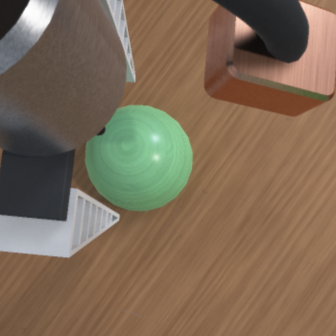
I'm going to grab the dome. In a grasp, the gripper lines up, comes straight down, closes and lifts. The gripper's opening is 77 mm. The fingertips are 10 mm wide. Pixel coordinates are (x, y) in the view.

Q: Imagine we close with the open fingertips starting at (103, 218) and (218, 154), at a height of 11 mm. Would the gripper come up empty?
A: Yes
